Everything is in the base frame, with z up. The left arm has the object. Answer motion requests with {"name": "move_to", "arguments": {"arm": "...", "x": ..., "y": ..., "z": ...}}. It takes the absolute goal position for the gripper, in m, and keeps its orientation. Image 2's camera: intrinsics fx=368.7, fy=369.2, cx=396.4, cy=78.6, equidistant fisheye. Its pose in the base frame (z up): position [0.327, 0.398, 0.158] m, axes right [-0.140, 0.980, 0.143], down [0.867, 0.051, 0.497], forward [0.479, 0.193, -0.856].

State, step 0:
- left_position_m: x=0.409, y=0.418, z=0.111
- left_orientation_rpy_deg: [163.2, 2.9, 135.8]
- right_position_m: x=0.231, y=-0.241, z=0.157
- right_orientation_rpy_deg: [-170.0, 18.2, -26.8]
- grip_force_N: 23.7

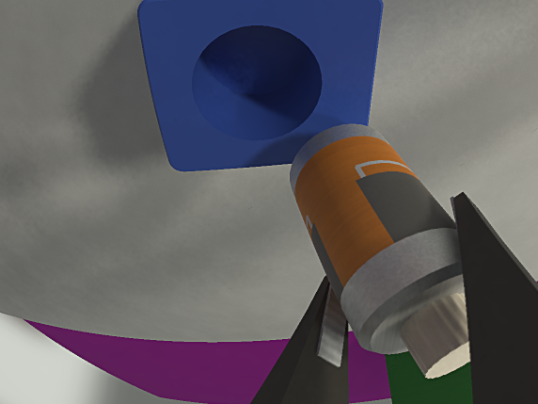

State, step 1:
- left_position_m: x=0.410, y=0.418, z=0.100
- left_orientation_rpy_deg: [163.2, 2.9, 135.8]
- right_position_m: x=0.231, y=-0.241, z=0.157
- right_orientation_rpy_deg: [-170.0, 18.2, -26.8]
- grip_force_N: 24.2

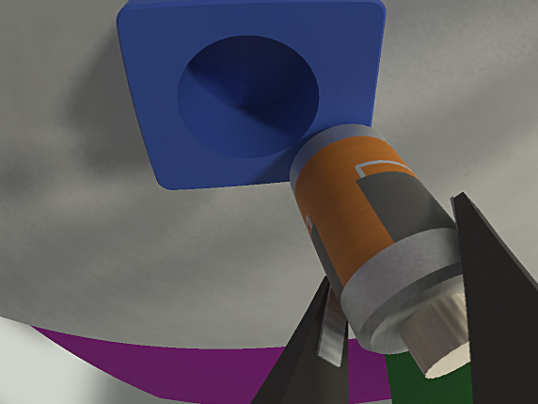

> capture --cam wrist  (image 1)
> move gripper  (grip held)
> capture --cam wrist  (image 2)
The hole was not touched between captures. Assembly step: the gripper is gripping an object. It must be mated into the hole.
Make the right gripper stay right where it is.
{"name": "move_to", "arguments": {"arm": "right", "x": 0.231, "y": -0.241, "z": 0.157}}
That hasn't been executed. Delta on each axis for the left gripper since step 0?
x=0.001, y=0.000, z=-0.011
